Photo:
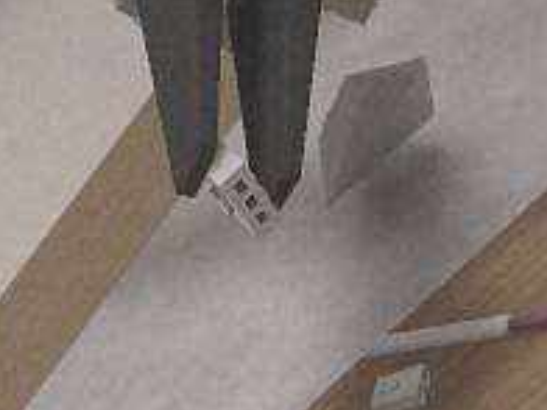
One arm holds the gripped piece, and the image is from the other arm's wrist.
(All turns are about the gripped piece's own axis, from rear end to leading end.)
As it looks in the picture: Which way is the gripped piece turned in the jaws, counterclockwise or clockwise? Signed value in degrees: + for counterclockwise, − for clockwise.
-31
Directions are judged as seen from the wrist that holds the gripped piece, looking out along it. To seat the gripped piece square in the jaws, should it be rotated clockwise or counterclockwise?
Clockwise
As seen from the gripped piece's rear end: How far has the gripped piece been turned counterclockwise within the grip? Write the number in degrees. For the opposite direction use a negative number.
31
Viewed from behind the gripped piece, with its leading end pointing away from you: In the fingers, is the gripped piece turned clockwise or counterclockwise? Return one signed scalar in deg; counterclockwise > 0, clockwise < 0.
31
